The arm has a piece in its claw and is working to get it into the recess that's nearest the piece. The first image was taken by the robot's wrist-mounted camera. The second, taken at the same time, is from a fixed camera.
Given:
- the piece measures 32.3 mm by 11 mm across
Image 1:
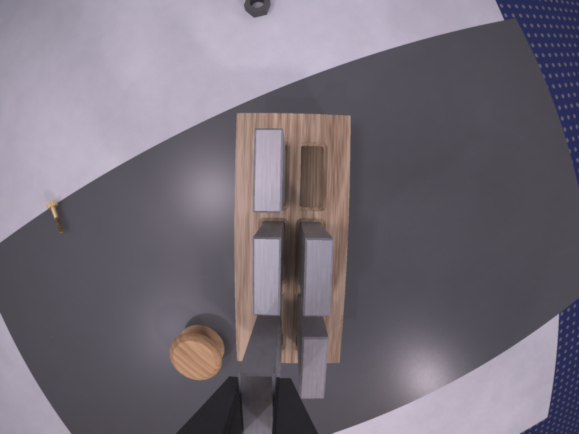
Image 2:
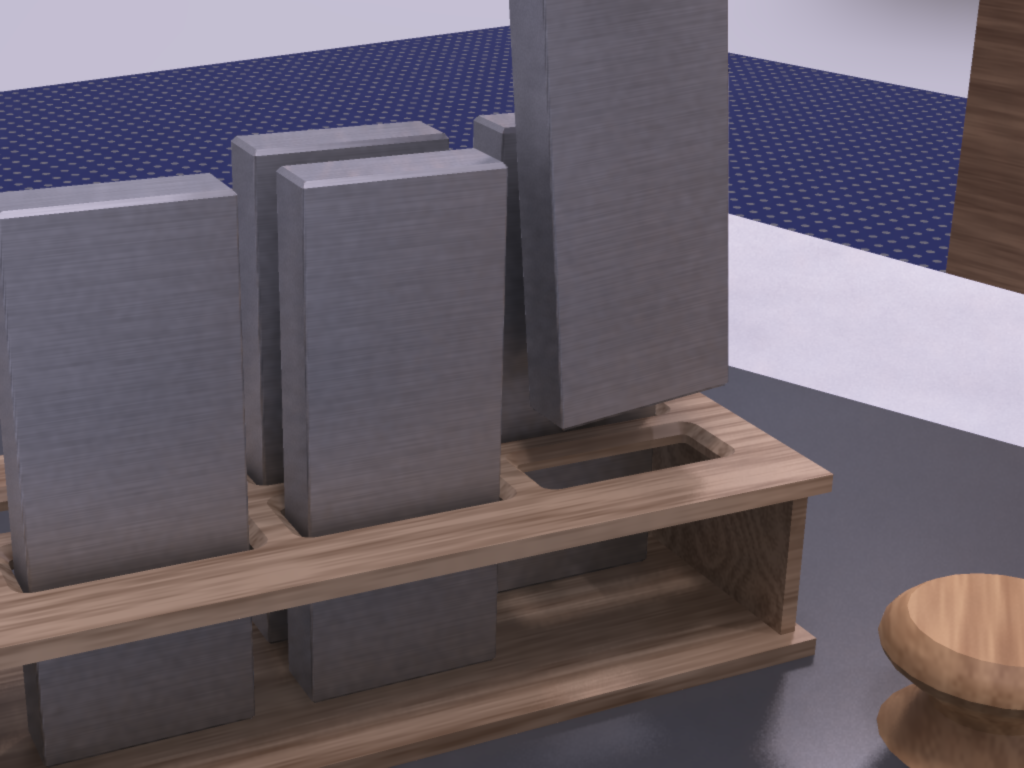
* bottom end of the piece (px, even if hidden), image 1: [271, 330]
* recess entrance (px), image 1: [272, 321]
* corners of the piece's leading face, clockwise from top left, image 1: [262, 303], [280, 303], [280, 356], [263, 355]
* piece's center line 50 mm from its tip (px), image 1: [265, 370]
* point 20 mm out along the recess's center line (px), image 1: [270, 336]
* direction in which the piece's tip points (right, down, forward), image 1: [0.00, 0.00, 1.00]
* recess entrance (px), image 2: [621, 453]
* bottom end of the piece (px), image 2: [630, 397]
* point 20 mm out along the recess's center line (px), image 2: [627, 341]
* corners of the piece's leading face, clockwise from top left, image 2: [534, 410], [691, 366], [724, 385], [563, 431]
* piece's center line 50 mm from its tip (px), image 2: [622, 101]
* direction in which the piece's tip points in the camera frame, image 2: [0.05, 0.92, 0.40]
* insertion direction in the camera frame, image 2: [-0.03, 0.93, 0.36]
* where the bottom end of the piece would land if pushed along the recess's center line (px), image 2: [627, 452]
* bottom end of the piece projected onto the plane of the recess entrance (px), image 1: [272, 323]
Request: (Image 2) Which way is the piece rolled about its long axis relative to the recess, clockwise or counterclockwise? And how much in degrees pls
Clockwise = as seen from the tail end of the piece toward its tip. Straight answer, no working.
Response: counterclockwise, 1°
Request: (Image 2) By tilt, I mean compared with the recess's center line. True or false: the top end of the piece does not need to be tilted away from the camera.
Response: False
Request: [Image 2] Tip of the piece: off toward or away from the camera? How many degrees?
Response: Away, 3°
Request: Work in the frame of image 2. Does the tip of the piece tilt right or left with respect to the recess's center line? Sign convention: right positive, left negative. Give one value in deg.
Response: 4
